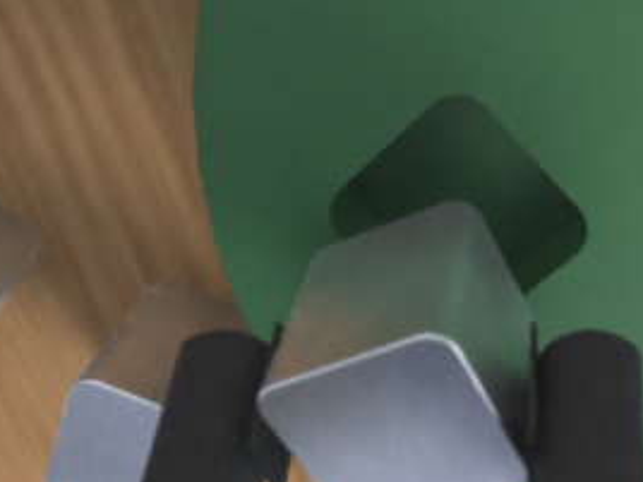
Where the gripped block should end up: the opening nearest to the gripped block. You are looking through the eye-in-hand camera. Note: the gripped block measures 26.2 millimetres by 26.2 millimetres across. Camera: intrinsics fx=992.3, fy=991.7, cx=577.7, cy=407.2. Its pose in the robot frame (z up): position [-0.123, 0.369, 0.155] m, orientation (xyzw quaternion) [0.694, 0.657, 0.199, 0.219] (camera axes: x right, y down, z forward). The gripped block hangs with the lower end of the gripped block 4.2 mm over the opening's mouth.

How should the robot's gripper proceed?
Tilt the gripped block's tail end 2.2 degrees to the left and 4.6 degrees toward the viewer, pivoting on its leading end. Roll it 18.9 degrees anticlockwise, as seen from its tail end. Shift the gripped block 1 mm to the right and 11 mm toward the viewer. Then slide it straight in.

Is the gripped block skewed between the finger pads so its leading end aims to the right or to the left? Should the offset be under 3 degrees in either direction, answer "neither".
neither

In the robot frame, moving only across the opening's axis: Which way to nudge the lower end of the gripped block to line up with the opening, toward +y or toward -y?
+y

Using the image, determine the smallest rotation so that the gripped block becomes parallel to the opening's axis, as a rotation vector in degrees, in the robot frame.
[0, -5, 0]

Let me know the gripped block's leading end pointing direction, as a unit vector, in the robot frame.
[-0.09, -0.01, -1.00]

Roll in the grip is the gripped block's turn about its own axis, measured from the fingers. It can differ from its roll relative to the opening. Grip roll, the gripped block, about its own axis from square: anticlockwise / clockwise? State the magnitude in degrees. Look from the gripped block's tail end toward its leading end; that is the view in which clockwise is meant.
anticlockwise, 21.8 degrees
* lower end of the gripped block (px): (428, 297)
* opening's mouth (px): (459, 223)
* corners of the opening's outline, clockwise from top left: (313, 213), (460, 78), (602, 234), (458, 347)
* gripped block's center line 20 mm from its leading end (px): (410, 381)
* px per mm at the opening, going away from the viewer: 6.4
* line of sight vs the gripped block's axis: 34.1 degrees
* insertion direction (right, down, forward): [0.01, -0.56, 0.83]
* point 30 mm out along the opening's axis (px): (431, 327)
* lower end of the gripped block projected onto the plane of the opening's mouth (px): (431, 284)
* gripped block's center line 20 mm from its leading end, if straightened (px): (407, 370)
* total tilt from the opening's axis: 5.1 degrees
